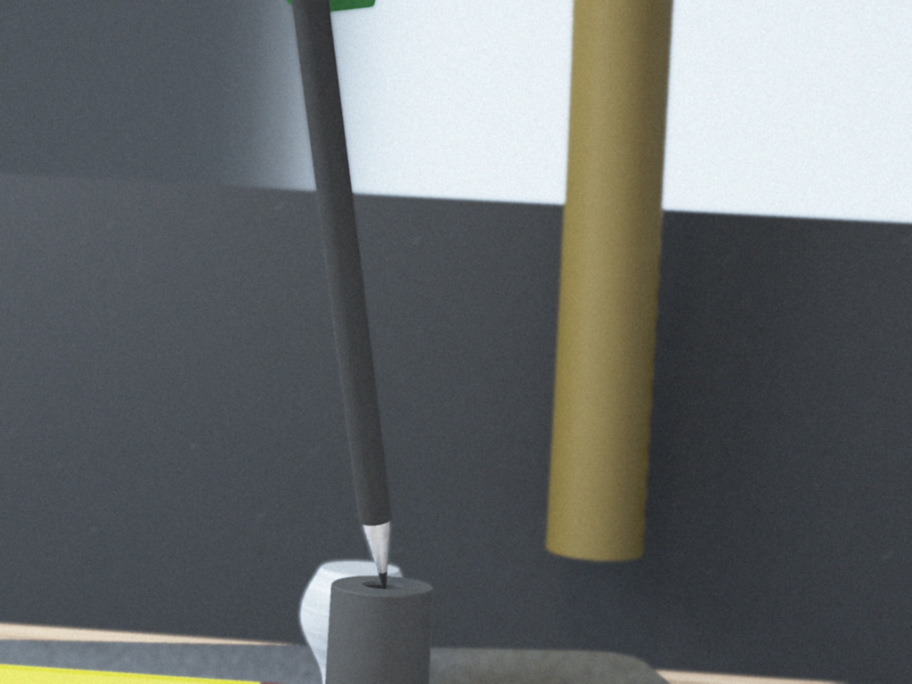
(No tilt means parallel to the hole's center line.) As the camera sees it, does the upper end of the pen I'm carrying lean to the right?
No
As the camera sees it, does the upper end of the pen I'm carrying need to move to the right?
Yes
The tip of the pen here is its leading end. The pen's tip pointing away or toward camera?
away
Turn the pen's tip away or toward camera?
toward
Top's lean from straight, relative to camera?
16° toward the camera.
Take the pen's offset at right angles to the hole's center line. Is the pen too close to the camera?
Yes.
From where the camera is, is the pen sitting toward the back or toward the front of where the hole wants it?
front
